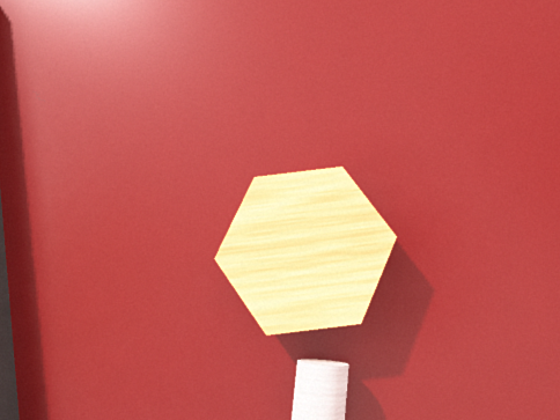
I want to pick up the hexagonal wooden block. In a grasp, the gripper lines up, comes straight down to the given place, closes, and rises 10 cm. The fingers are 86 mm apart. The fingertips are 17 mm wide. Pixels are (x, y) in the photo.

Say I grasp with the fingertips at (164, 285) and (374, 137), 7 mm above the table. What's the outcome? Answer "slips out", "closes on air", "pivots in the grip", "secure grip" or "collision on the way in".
secure grip
